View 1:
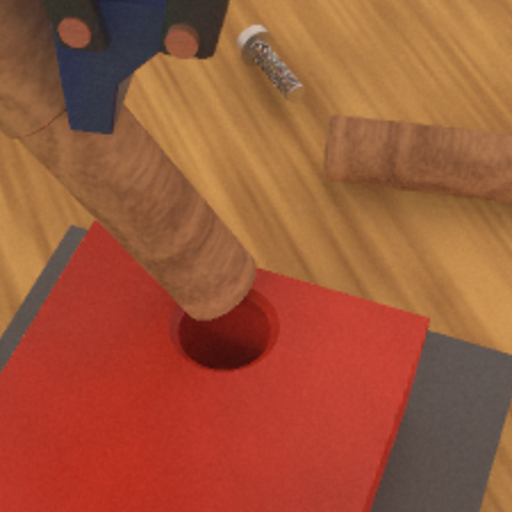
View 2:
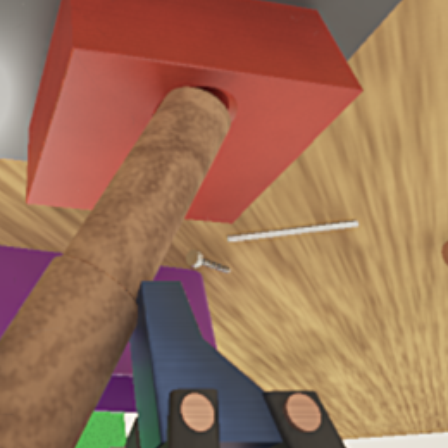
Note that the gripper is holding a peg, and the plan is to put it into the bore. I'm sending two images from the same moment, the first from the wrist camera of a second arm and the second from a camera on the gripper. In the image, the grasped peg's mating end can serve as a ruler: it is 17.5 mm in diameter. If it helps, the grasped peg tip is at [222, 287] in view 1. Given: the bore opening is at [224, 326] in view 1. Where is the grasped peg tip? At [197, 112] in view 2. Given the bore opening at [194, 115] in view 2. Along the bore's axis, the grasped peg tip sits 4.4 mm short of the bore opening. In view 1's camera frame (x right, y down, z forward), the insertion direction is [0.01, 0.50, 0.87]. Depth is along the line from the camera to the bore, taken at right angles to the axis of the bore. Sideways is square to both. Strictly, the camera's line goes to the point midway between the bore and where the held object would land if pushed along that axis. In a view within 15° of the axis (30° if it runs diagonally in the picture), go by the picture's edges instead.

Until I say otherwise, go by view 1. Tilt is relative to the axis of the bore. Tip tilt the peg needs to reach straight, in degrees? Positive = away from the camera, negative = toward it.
+7°

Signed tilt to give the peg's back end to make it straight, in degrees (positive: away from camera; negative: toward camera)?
-7°

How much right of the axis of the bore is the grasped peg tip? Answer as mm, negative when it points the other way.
-0.1

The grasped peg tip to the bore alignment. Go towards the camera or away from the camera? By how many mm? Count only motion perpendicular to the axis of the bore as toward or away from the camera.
Towards, 6.5 mm

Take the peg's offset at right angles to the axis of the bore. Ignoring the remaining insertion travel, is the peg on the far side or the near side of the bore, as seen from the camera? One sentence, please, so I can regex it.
It is on the far side.

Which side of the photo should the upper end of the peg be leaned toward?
The right.

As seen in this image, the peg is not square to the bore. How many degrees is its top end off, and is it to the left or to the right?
32 degrees, to the left
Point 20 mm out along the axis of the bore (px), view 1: [222, 262]
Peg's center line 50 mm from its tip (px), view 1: [60, 109]
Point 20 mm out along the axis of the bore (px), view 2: [210, 177]
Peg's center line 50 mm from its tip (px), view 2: [103, 273]
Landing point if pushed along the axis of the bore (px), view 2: [194, 99]
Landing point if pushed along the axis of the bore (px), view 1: [222, 301]

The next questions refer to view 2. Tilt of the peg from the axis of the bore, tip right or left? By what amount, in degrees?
Right, 30°

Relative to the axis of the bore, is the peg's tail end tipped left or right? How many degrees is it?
Left, 30°
